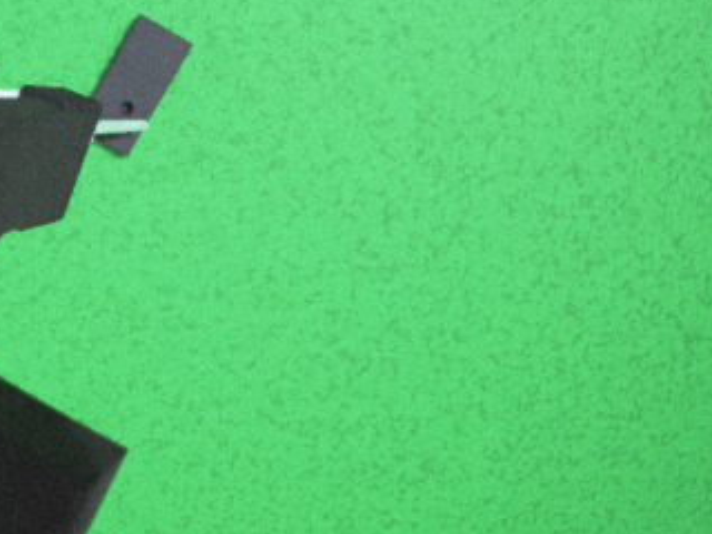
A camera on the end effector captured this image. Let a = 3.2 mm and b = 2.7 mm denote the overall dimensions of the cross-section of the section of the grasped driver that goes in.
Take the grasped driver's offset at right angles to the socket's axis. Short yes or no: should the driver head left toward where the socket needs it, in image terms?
Yes
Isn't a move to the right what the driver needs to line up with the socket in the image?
No
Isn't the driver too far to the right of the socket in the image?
Yes
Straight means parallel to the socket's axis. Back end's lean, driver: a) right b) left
b
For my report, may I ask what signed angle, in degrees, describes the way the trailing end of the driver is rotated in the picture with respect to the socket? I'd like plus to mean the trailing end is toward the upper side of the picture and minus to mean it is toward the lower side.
+8.3°
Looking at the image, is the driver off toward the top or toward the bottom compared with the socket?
It's off toward the bottom of the image.
